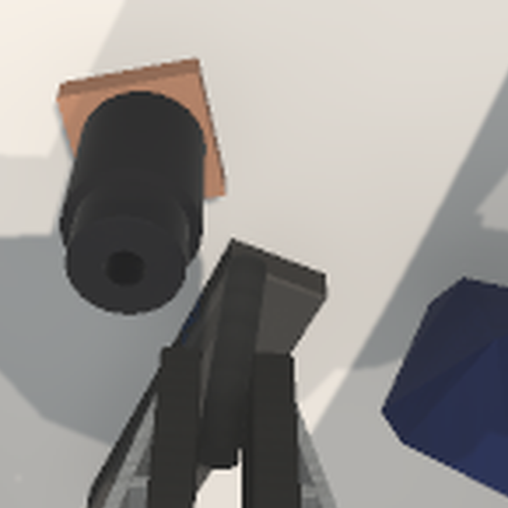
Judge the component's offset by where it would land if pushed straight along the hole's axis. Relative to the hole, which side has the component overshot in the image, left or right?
Right

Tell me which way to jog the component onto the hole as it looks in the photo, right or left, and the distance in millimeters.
Left, 17 millimeters

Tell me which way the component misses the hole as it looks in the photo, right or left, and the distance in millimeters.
Right, 17 millimeters

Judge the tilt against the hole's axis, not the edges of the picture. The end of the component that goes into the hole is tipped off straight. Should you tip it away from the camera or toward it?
away

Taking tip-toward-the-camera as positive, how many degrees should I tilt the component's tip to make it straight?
-15 degrees

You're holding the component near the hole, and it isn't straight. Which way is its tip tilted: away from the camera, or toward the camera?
toward

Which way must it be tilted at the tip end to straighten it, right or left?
left

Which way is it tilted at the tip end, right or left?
right

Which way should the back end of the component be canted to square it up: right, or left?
It should be canted right.

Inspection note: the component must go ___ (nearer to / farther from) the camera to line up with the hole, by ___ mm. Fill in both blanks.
Farther from, 4 mm
